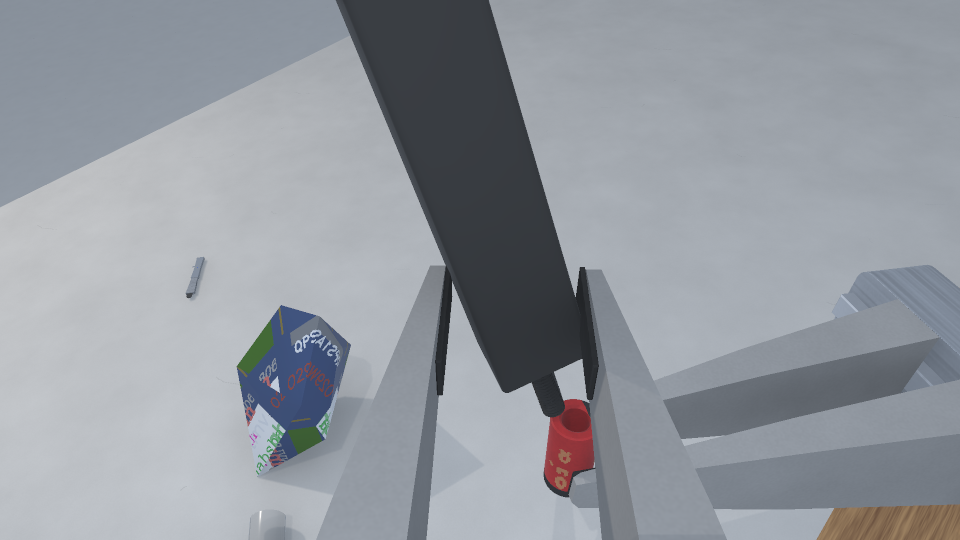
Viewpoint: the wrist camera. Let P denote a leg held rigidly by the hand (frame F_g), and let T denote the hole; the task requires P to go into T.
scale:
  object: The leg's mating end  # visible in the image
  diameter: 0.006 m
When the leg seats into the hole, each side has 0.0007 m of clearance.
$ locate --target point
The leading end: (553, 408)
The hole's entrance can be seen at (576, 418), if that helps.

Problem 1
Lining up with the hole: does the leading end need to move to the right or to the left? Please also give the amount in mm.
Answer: 6 mm right
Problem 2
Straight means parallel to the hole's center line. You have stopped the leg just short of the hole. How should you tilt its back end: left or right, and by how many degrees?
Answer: Right, 18.1°
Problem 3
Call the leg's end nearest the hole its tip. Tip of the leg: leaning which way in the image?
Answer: Right
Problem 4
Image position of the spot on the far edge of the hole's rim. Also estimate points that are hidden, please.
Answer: (577, 406)
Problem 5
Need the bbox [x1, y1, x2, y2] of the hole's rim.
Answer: [561, 406, 591, 430]
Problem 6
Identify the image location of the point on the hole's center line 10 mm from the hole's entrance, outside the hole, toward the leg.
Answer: (580, 392)
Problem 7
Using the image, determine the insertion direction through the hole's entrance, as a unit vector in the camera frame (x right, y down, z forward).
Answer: [-0.01, 0.77, 0.64]
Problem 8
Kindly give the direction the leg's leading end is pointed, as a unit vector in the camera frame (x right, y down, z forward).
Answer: [0.30, 0.77, 0.56]
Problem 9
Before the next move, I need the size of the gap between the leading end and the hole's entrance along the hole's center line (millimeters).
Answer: 4
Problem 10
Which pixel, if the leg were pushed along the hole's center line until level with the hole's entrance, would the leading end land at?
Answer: (552, 418)
